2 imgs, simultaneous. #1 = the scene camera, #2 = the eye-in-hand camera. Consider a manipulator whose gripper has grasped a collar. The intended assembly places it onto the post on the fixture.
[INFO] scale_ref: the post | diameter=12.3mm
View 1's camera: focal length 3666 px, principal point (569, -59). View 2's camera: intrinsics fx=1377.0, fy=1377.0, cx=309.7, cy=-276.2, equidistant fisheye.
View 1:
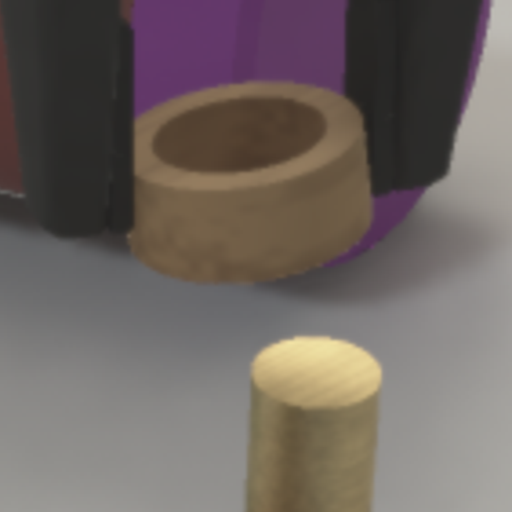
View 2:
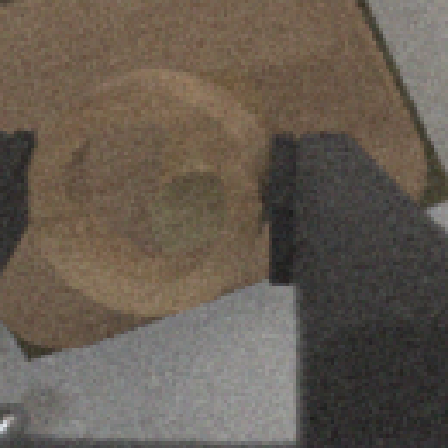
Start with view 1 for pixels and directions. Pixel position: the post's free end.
(316, 372)

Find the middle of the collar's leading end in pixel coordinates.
(251, 227)

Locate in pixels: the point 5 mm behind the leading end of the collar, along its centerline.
(245, 180)

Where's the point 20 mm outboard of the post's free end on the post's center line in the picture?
(328, 186)

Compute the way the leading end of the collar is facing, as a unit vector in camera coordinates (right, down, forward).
[0.08, 0.92, 0.38]

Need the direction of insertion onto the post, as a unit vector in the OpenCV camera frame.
[-0.08, 0.90, 0.43]

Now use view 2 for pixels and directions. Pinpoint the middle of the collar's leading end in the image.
(162, 177)

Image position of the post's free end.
(205, 221)

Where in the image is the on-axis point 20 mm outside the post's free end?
(194, 304)

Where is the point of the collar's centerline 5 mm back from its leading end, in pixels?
(152, 191)

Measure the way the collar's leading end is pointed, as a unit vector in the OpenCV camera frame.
[0.11, 0.04, 0.99]

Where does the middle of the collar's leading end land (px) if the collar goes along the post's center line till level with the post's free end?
(171, 139)

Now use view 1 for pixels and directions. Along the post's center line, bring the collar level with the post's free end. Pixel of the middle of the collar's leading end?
(246, 324)

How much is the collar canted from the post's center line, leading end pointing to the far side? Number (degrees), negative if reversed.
-4

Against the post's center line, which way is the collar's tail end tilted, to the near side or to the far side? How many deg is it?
Far side, 4°

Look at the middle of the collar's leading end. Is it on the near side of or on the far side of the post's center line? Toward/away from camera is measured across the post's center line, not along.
Far side

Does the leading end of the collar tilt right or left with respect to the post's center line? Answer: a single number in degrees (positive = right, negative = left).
9

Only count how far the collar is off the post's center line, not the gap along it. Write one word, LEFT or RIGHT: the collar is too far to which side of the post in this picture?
LEFT
